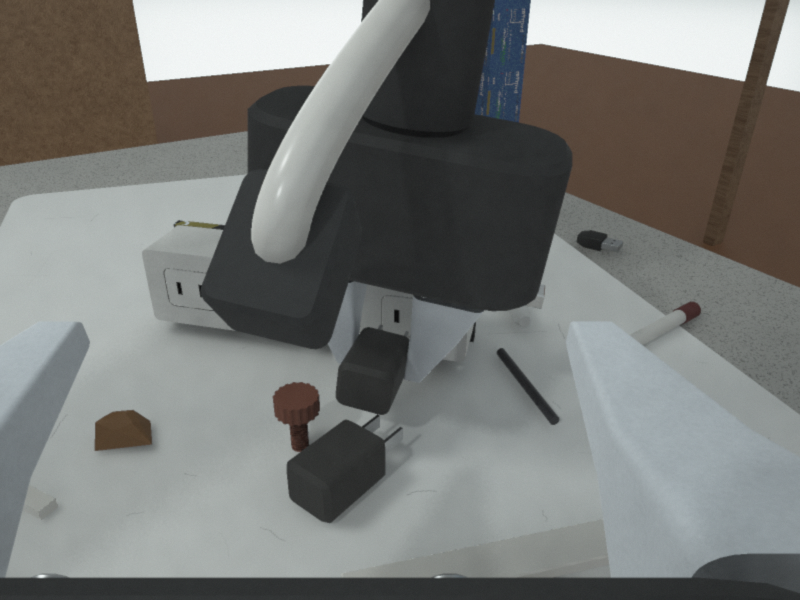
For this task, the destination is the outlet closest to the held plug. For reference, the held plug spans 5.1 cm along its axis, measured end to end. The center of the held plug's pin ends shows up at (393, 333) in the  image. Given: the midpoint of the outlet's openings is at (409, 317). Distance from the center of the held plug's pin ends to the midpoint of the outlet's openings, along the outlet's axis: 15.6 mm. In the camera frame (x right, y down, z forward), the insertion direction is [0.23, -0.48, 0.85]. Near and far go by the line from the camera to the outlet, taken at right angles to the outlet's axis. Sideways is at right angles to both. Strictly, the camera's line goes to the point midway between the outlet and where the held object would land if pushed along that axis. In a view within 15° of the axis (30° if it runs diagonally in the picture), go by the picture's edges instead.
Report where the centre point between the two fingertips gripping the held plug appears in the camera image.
(379, 369)

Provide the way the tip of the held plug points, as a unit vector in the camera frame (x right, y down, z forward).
[0.24, -0.42, 0.87]

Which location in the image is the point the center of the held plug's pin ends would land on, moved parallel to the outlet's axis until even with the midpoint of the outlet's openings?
(401, 316)

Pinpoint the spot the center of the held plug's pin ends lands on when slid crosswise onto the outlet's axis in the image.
(402, 334)

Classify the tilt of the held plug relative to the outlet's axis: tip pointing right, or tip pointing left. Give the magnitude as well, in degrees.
right, 2°

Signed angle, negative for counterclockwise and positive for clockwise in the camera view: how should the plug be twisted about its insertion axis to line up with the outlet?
-7°

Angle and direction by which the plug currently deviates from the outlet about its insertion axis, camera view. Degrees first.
7° clockwise

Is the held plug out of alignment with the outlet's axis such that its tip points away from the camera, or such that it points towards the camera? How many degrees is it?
away, 3°
